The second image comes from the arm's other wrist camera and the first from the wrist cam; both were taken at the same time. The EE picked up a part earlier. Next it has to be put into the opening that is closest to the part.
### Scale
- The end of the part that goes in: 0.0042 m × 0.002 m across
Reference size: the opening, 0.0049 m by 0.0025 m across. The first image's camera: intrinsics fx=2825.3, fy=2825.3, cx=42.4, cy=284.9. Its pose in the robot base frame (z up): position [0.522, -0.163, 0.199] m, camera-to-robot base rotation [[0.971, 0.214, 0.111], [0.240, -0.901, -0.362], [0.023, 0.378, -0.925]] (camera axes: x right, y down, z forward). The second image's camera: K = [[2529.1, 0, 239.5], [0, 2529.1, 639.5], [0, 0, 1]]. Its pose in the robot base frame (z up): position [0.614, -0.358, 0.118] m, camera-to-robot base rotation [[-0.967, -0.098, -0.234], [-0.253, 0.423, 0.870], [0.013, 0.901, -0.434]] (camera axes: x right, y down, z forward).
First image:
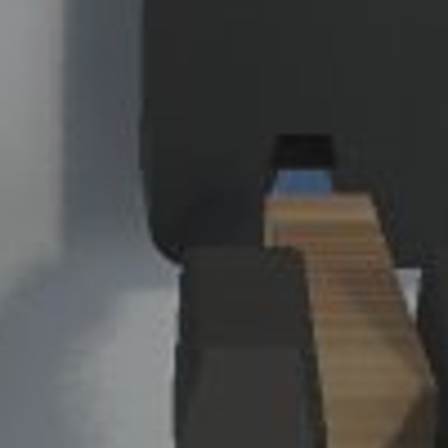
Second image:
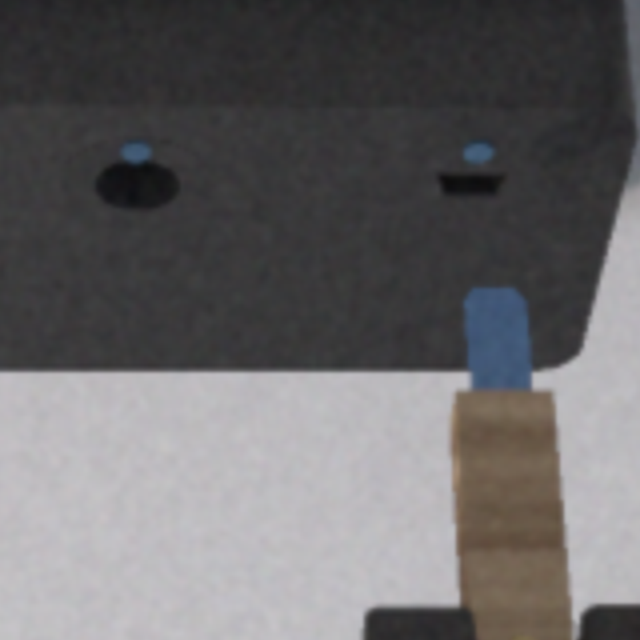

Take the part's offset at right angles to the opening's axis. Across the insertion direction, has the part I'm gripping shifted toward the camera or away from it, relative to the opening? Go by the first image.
It has shifted toward the camera.
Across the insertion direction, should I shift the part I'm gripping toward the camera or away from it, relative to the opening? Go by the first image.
I should shift it away from the camera.
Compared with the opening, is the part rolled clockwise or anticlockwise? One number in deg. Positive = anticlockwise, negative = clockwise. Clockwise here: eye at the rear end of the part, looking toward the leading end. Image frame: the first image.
0.0
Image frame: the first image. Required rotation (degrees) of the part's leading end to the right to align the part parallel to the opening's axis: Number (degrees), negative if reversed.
-0.2
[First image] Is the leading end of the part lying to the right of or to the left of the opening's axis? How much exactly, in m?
0.0007 m left
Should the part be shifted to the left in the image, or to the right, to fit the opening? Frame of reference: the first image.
It should be shifted to the right.
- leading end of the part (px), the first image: (301, 179)
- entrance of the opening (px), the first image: (303, 153)
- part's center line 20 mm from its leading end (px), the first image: (335, 293)
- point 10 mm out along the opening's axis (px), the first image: (319, 203)
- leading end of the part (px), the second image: (492, 294)
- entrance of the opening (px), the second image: (472, 185)
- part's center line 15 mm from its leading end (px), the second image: (506, 485)
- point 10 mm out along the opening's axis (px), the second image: (479, 306)
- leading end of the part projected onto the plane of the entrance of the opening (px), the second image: (485, 194)
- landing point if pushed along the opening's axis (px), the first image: (288, 138)
